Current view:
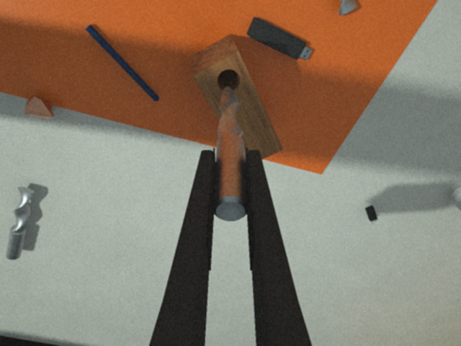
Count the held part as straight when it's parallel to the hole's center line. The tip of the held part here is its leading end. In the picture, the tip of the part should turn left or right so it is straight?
left

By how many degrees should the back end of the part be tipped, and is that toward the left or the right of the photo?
7°, toward the right.

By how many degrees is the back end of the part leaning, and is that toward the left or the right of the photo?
7°, toward the left.

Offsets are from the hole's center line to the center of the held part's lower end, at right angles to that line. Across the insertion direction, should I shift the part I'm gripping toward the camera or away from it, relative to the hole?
I should shift it toward the camera.

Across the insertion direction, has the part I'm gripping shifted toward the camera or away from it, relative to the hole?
It has shifted away from the camera.

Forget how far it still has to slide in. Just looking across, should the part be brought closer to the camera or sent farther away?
closer
